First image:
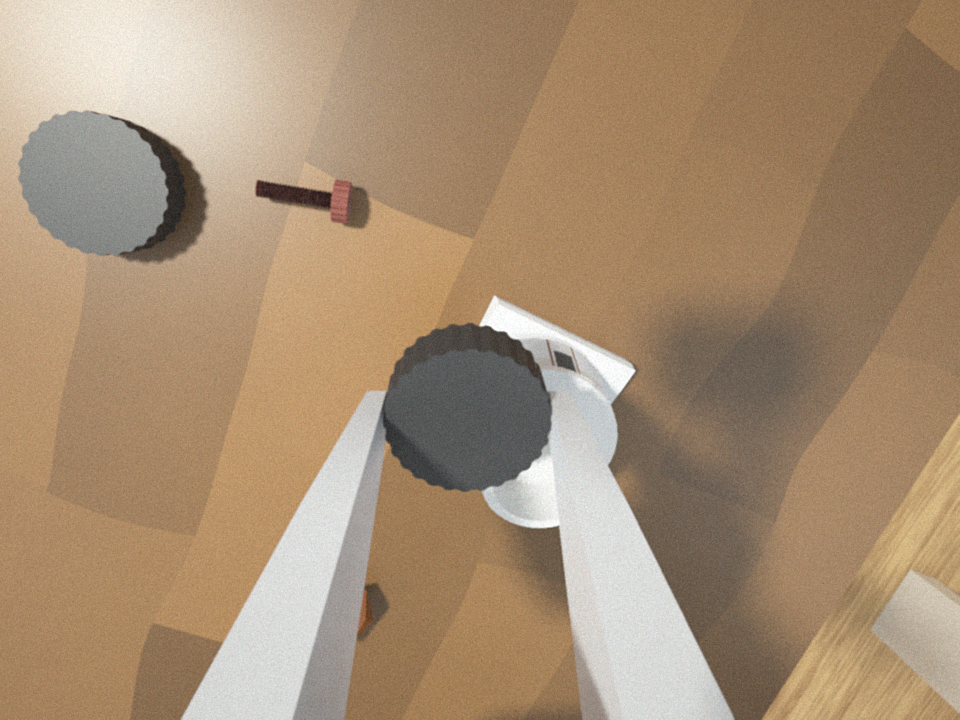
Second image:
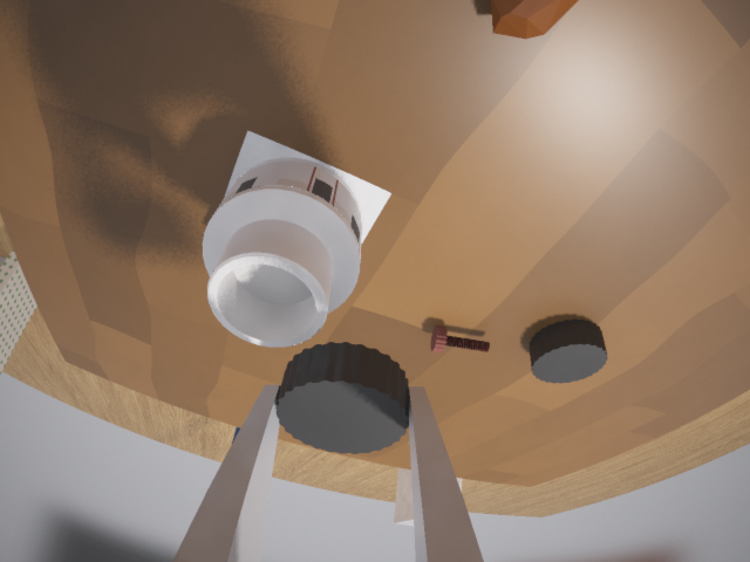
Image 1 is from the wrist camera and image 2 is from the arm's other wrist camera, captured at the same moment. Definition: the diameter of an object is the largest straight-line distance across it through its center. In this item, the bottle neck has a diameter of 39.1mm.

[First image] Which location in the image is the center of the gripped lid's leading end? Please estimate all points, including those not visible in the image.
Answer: (466, 394)

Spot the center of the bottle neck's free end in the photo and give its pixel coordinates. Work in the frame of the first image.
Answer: (542, 483)

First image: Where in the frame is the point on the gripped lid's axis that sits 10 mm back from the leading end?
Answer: (467, 413)

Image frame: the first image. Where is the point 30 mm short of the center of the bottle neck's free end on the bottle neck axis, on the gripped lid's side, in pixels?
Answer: (552, 553)

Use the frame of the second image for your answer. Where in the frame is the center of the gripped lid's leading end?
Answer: (345, 385)

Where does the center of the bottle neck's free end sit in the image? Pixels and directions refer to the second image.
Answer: (265, 305)

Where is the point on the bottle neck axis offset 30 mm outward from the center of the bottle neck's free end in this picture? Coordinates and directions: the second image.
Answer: (244, 381)

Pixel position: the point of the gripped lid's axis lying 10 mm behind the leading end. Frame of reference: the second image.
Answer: (343, 407)

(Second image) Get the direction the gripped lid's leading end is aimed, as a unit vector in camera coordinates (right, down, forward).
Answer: [0.04, -0.61, 0.79]

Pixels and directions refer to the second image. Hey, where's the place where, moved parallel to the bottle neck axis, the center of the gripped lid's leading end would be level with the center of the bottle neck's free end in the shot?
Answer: (346, 378)

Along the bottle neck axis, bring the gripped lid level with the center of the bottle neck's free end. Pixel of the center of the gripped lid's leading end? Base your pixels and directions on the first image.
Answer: (466, 388)

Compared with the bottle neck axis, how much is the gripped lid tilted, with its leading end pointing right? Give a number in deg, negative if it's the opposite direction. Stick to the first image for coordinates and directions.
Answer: -3

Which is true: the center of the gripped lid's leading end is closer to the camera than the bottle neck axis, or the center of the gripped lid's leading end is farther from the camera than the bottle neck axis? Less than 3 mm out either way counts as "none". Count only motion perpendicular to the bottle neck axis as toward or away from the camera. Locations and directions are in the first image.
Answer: Closer

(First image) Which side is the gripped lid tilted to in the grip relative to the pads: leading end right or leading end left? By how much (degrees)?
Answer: 3 degrees left
